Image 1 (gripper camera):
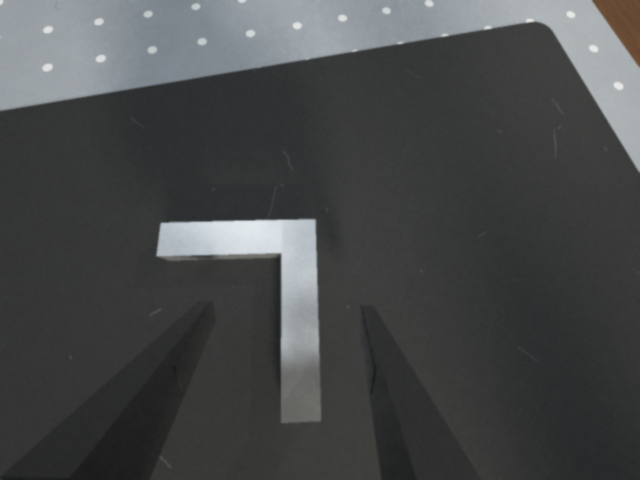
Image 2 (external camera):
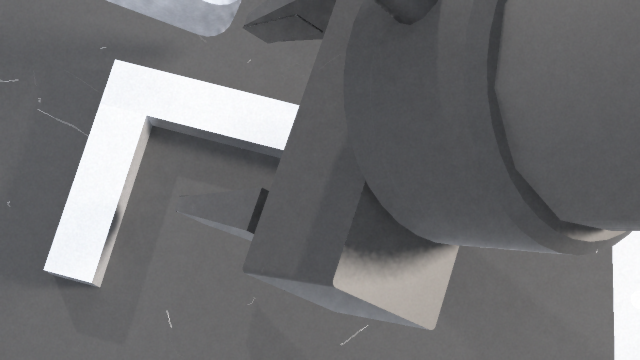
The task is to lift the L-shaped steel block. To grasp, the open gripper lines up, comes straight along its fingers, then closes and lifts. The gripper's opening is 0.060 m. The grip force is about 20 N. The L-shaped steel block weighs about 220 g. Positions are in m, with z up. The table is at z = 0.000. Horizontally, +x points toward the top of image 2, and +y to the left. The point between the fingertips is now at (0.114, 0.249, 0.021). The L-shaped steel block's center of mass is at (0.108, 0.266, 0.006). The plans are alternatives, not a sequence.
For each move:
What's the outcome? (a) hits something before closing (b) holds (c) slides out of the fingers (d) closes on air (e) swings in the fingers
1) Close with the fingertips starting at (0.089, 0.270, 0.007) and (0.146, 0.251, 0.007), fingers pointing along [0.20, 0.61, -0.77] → b
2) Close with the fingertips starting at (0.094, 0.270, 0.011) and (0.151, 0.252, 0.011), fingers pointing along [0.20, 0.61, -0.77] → b
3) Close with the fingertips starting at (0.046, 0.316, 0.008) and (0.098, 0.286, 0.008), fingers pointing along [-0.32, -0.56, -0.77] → a
